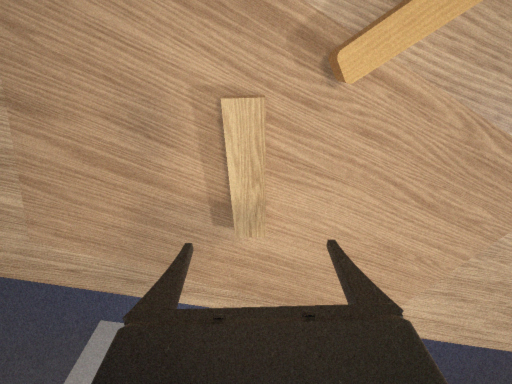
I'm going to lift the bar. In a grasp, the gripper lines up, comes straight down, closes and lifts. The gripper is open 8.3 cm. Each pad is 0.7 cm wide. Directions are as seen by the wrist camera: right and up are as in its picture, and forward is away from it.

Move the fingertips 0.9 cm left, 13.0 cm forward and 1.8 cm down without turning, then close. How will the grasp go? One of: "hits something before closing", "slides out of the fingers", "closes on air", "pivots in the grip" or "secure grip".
secure grip
